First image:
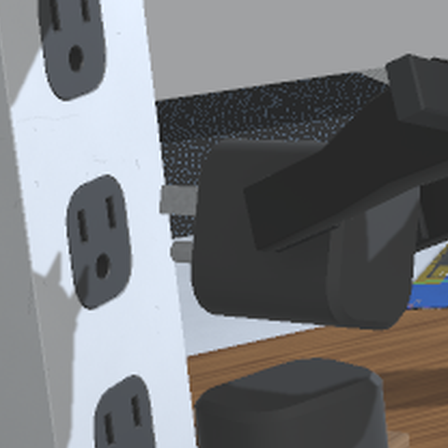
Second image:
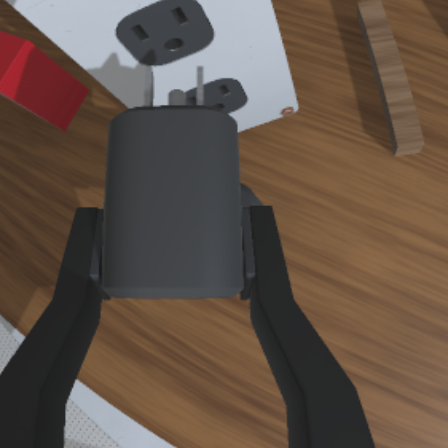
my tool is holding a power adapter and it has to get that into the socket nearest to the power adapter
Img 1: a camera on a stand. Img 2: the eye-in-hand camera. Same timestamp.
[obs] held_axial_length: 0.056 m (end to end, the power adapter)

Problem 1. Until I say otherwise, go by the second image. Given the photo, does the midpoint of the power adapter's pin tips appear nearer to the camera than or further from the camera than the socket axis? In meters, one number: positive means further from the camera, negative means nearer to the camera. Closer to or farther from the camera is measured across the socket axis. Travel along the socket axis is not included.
-0.0039

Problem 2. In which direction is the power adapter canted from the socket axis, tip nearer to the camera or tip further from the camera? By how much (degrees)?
3° nearer

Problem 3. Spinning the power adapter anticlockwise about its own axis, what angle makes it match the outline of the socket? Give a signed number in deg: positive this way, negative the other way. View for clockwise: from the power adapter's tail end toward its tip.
19

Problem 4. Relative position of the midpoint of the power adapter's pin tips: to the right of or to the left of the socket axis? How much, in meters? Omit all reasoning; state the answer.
0.0007 m left

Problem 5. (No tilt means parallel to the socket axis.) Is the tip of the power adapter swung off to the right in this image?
Yes.

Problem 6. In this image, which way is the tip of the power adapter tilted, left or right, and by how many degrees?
Right, 12 degrees

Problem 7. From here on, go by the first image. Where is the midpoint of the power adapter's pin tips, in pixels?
[178, 225]

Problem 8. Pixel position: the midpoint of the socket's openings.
[100, 242]

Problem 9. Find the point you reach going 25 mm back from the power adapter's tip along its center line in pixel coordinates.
[265, 230]

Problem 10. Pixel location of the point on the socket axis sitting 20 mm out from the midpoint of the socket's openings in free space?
[177, 242]

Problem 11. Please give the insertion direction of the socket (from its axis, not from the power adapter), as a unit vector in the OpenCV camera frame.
[-0.91, -0.01, 0.42]

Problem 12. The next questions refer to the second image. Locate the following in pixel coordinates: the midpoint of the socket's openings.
[166, 34]

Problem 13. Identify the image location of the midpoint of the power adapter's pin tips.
[175, 82]

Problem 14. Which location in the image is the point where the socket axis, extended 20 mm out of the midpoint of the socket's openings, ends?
[179, 87]

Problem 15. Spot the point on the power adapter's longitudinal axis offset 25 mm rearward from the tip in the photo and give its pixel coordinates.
[174, 170]

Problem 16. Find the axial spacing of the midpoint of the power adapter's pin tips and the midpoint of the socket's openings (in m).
0.0205

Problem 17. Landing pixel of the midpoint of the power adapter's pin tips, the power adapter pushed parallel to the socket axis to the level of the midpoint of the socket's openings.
[162, 26]

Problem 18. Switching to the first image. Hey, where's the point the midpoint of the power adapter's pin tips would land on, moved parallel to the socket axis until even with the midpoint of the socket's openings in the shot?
[98, 224]

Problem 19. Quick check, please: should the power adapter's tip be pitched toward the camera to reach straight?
Yes

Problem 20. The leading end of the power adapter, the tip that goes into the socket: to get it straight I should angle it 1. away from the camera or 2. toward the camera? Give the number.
2
